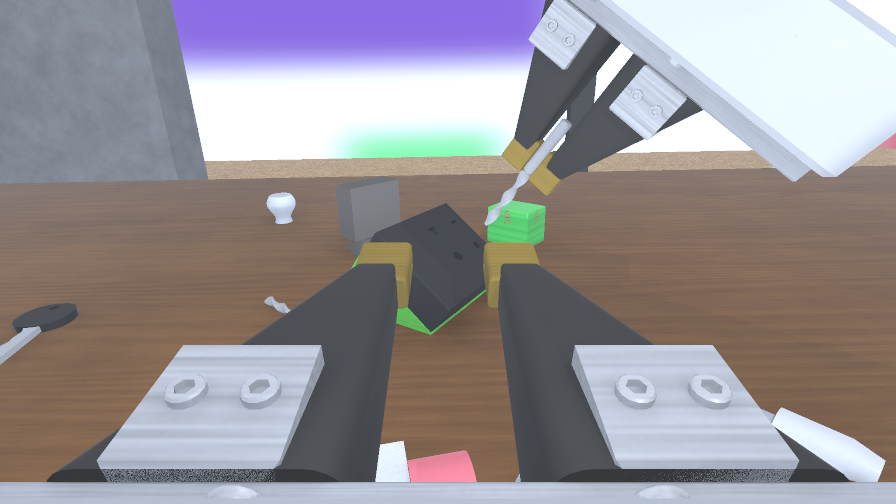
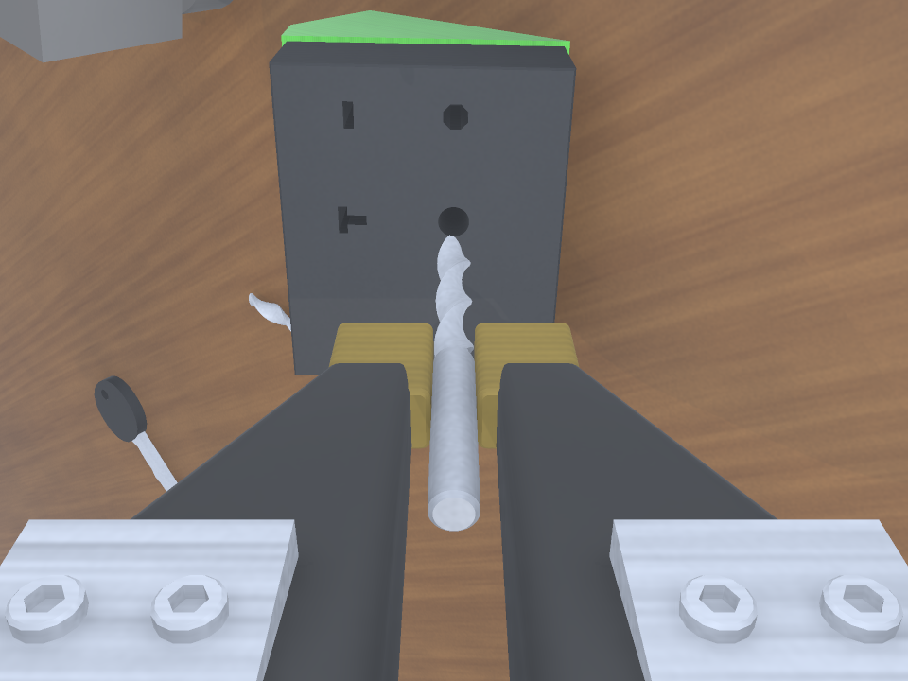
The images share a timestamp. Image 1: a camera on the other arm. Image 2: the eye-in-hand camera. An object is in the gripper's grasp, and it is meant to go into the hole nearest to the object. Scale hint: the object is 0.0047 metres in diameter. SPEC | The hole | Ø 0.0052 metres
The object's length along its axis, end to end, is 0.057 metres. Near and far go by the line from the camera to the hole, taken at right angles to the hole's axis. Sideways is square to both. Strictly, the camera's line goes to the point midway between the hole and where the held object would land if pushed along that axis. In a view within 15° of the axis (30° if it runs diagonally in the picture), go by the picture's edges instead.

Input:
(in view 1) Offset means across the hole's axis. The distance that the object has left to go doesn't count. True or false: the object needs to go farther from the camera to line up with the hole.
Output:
False
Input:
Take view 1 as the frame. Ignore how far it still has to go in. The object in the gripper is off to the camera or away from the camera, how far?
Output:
Away from the camera, 4 mm.
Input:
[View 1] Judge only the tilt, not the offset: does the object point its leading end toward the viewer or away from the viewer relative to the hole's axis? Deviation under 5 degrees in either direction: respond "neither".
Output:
neither
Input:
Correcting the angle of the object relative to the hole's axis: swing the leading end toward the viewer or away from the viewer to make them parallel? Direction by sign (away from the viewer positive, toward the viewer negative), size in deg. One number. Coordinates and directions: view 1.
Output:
0
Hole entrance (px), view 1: (458, 255)
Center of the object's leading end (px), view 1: (486, 222)
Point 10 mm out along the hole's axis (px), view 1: (469, 242)
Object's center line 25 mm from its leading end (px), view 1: (518, 183)
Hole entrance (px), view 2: (453, 221)
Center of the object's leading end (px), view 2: (453, 249)
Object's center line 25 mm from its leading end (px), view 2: (453, 334)
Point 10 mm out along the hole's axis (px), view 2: (453, 245)
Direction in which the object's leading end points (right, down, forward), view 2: [0.00, -0.49, 0.87]
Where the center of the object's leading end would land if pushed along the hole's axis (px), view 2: (453, 197)
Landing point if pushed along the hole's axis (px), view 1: (462, 252)
